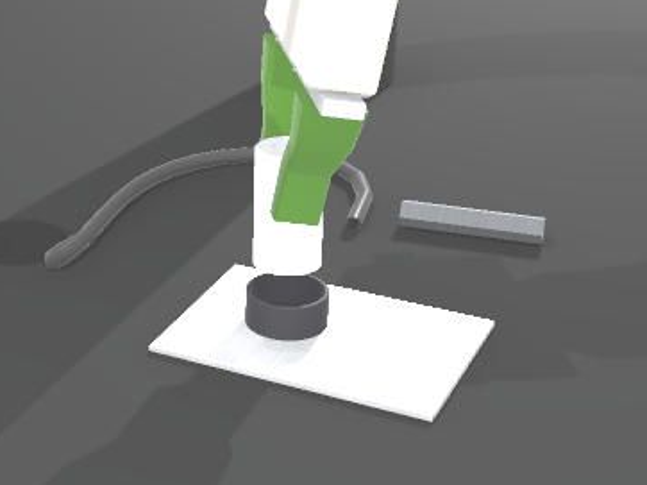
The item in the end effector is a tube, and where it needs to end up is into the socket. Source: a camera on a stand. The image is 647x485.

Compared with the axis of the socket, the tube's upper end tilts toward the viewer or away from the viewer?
away

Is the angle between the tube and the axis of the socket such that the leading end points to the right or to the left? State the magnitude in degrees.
right, 1°

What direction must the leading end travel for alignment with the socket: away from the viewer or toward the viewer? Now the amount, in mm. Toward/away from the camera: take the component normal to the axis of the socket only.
toward, 9.4 mm

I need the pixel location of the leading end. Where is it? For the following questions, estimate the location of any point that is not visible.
[287, 262]

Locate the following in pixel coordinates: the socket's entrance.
[287, 288]

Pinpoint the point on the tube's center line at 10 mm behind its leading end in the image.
[287, 237]

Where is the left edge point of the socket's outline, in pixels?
[249, 287]

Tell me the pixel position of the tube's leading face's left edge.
[253, 261]

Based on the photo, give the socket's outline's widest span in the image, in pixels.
76 px

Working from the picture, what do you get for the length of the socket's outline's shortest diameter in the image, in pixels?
34 px

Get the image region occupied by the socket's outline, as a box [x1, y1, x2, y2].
[249, 272, 325, 306]

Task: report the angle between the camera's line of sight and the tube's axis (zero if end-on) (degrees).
67°

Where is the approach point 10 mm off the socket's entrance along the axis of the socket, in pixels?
[288, 264]

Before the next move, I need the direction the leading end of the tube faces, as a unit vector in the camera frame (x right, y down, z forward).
[0.01, 0.94, 0.34]

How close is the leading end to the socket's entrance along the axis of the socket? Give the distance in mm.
6.3 mm

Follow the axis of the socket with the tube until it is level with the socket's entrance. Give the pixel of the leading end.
[286, 277]
